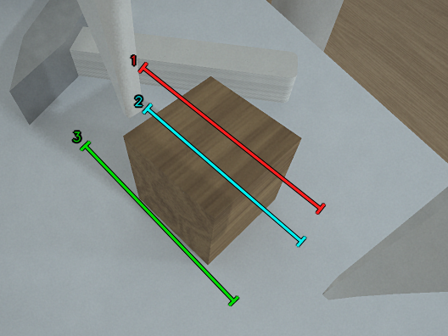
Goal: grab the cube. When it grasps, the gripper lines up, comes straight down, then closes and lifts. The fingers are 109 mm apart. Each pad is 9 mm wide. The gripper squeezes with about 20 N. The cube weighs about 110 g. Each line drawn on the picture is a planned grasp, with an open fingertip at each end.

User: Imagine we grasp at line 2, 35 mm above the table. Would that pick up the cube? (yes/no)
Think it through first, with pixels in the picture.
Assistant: Open fingertips: (147, 108) and (301, 241)
Way in: clear.
The fingers overlap it by 22 mm from their tips.
Width at the pads: 57 mm
Once gripped, the pads press on it head-on.
Weight: about 110 g
Center of mass: (209, 172), 1 mm horizontally from the middle of where it's gripped
The pads can hold that.
Answer: yes
